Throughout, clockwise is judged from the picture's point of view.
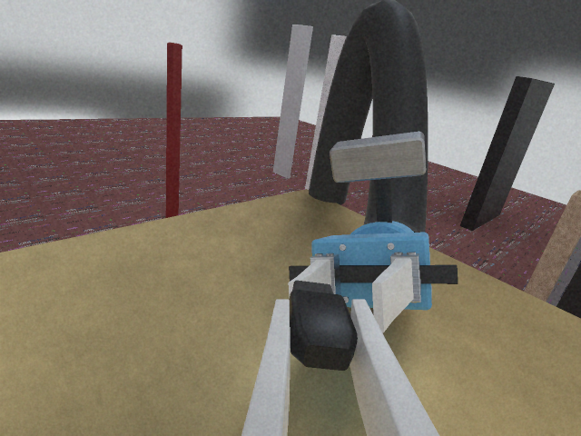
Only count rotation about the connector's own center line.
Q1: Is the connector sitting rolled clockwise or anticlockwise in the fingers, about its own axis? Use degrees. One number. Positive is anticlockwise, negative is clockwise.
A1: -9
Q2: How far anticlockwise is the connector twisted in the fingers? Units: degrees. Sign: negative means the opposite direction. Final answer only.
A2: -9
